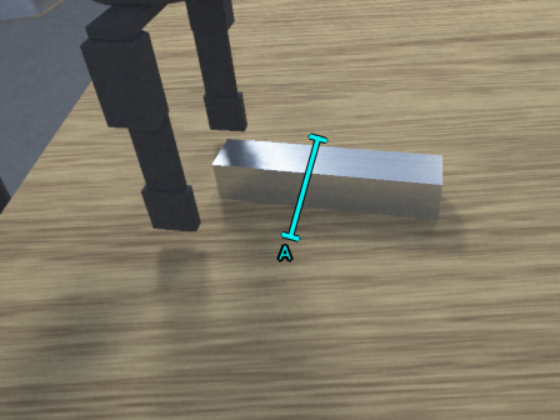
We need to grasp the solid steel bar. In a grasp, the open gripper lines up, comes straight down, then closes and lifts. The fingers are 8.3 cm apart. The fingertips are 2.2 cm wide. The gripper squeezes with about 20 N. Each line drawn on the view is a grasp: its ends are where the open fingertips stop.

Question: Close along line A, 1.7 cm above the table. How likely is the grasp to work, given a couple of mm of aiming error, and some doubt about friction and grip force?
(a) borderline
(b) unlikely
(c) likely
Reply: c
